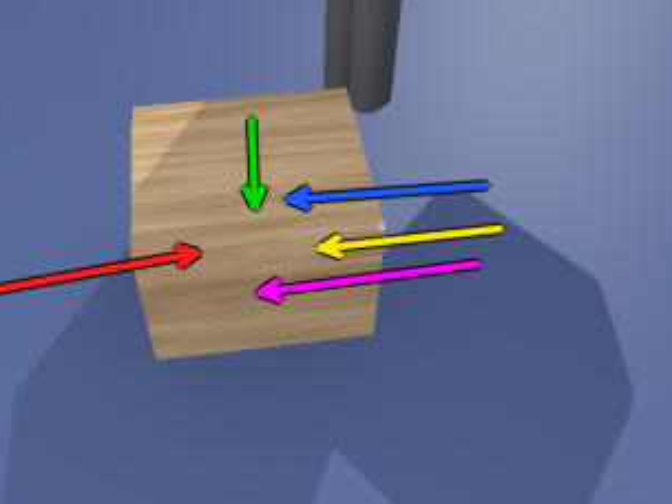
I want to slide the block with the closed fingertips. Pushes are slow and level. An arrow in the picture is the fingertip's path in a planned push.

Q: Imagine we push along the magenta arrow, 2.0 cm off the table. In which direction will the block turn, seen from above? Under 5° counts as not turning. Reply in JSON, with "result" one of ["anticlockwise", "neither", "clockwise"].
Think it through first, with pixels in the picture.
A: The push goes from (477, 264) to (260, 292).
In the picture, it goes mostly left.
The center of mass is at (252, 221). Projected to the push's height, it's at (252, 214).
The push's line passes below the center of mass.
Pushing left, below the center of mass, turns it clockwise.
Answer: {"result": "clockwise"}
